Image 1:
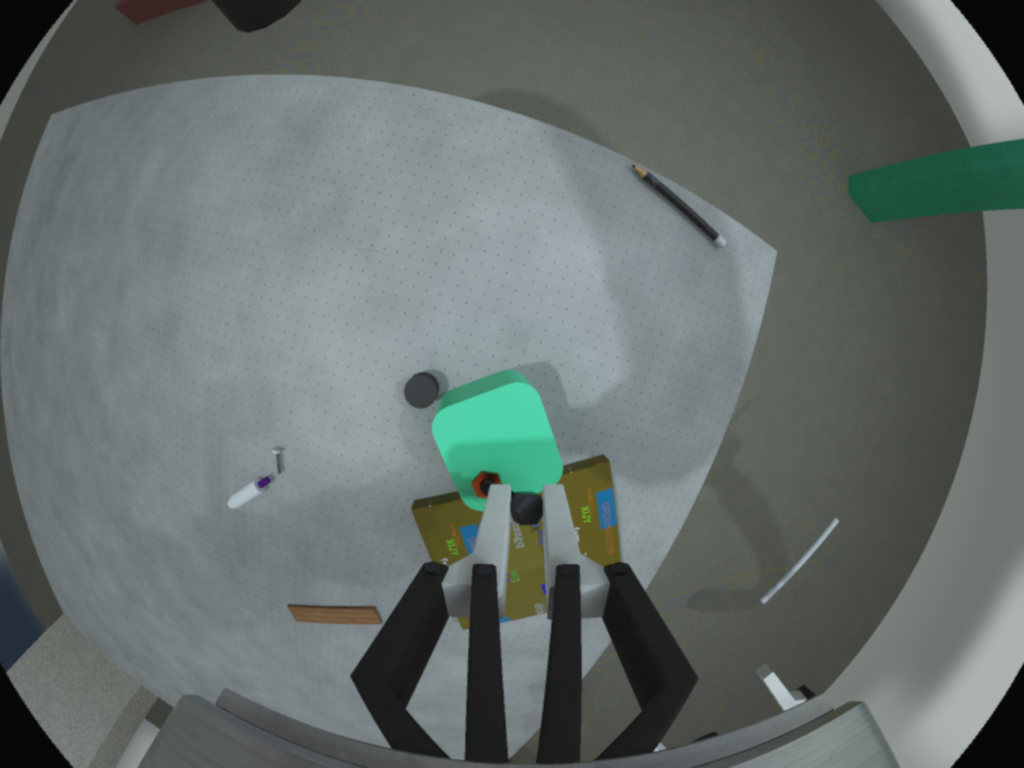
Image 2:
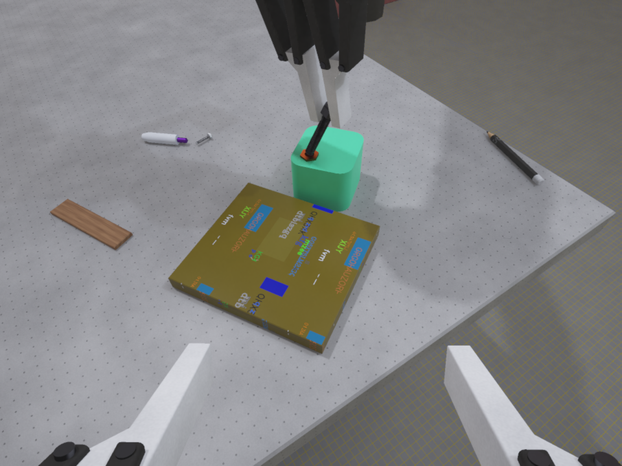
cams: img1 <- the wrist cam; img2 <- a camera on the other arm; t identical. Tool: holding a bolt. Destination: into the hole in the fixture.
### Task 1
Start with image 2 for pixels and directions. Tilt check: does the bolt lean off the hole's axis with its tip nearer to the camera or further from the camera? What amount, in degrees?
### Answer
further, 2°
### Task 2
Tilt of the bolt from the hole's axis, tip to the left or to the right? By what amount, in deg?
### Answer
left, 23°
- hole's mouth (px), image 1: [487, 486]
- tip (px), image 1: [487, 487]
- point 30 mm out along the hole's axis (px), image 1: [490, 515]
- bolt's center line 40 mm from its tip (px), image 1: [522, 505]
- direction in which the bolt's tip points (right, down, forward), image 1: [-0.41, 0.07, 0.91]
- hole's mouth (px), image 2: [309, 153]
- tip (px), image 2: [309, 152]
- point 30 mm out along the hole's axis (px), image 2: [308, 124]
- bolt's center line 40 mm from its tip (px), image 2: [327, 115]
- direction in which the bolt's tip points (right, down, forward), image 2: [-0.37, 0.58, 0.72]
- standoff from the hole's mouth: 1.6 mm
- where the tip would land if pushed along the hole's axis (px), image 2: [309, 153]
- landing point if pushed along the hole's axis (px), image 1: [487, 486]
